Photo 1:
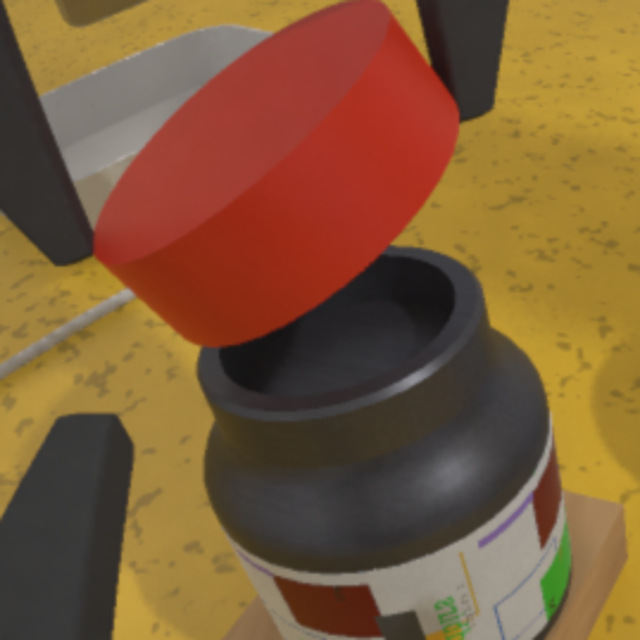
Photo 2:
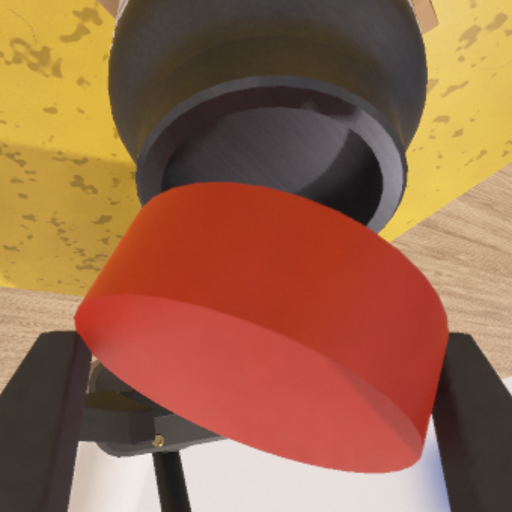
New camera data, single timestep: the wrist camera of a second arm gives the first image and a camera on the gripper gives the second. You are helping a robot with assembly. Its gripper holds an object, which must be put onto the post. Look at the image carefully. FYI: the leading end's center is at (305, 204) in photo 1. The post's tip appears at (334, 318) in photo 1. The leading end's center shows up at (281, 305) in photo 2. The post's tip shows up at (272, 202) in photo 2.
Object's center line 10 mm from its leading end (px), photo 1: (266, 160)
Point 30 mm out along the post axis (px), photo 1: (284, 160)
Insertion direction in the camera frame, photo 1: [0.19, 0.76, 0.62]
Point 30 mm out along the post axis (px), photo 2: (278, 340)
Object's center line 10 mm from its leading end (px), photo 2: (261, 353)
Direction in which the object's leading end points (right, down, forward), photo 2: [0.34, -0.83, 0.43]
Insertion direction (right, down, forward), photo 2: [-0.03, -0.89, 0.46]
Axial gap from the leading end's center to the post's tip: 22.3 mm
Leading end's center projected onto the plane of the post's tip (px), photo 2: (276, 208)
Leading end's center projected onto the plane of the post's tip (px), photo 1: (342, 320)

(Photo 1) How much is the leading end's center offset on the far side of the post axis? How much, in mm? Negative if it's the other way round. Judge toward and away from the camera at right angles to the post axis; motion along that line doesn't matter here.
-1.6

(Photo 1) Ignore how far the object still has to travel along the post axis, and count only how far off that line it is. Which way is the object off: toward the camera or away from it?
Toward the camera, 1.6 mm.

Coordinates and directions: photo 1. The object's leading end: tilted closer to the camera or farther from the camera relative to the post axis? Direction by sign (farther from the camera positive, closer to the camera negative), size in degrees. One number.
+3.6

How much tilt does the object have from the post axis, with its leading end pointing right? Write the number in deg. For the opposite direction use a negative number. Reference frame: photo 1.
+21.7

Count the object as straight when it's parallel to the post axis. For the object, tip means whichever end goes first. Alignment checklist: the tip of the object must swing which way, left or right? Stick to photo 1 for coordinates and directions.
left
